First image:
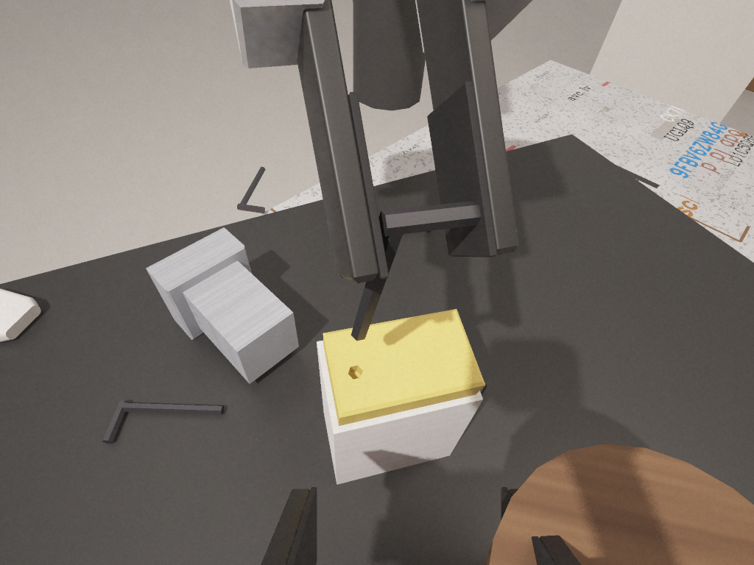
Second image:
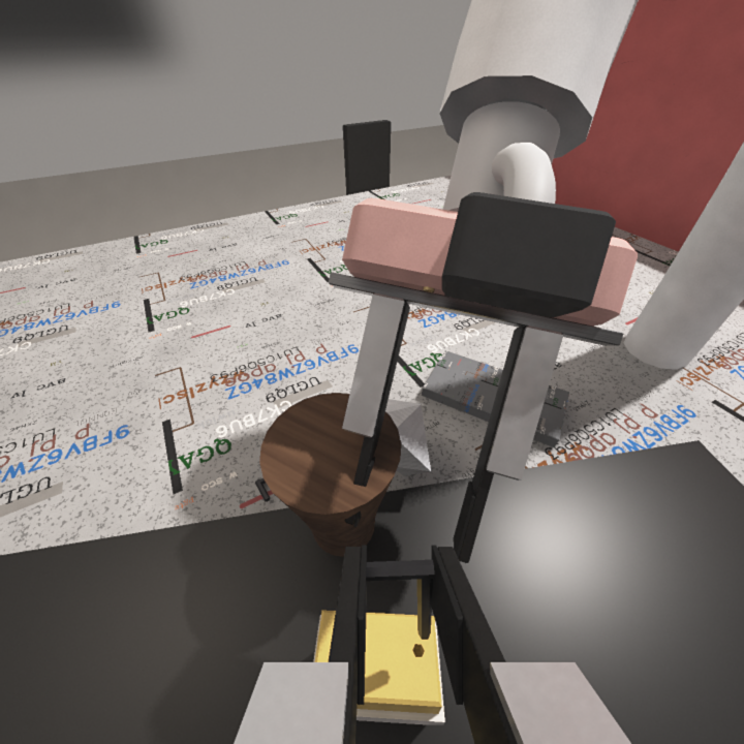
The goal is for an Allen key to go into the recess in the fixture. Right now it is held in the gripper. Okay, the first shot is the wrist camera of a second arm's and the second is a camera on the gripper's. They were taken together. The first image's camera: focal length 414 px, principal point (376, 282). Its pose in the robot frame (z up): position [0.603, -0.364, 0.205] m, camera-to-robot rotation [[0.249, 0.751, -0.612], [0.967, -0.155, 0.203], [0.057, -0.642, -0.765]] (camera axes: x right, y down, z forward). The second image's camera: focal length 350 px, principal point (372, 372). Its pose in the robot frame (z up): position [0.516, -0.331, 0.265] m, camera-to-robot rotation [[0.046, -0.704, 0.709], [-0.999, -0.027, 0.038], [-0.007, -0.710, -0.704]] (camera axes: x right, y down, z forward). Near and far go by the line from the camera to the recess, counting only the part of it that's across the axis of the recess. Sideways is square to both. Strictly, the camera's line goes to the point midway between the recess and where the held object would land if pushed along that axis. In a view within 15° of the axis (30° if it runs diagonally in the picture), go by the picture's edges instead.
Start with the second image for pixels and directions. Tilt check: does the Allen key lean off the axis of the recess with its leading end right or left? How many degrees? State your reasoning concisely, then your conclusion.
Leading end at (424, 633)
50 mm back along its center line: (425, 567)
If it were straight, that would be at (439, 567)
The difference has a component of 14.3 px left
At about 3.69 px/mm, that's 14.3 / 3.69 = 3.9 mm
Its back end leans asin(3.9 / 50) = 4° that way, so its leading end points right
Answer: right, 4°
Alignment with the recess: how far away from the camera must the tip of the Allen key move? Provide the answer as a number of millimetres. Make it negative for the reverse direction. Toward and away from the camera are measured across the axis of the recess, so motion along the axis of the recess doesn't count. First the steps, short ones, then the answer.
The second image: leading end at (424, 633), recess at (418, 650)
The first image: leading end at (358, 334), recess at (355, 372)
Let g be the gap along the axis, d the offset away from the second image's camera, and s the offset to the right in the second image
s ≈ 0.7 mm
In the second image it looks 5.6 mm out along the axis: 0.29 g + 0.96 d - 0.01 s = 5.6
In the first image it looks 10.6 mm out along the axis: 0.33 g - 0.94 d - 0.03 s = 10.6
Solving: g = 26.2 mm, d = -2.1 mm
Answer: 2.1
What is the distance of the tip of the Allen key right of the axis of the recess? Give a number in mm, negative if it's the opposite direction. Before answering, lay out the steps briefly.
Leading end at (424, 633), recess at (418, 650)
Gap along the axis ≈ 26.4 mm
Pushed straight in, it lands at (418, 656)
Its miss has a component of 1.7 px right
Scale that way ≈ 2.58 px/mm
Offset = 1.7 / 2.58 = 0.7 mm
Answer: 0.7
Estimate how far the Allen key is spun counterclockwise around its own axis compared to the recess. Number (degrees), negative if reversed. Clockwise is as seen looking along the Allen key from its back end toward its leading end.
3
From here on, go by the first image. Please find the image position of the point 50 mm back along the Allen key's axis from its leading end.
(396, 218)
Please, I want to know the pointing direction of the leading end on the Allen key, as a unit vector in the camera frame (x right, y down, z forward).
[-0.17, 0.53, 0.83]
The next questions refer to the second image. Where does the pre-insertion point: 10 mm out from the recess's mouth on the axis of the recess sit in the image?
(420, 641)
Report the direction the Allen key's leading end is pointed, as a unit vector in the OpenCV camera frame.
[0.08, 0.81, 0.58]
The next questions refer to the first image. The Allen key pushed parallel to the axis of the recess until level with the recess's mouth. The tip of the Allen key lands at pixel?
(354, 366)
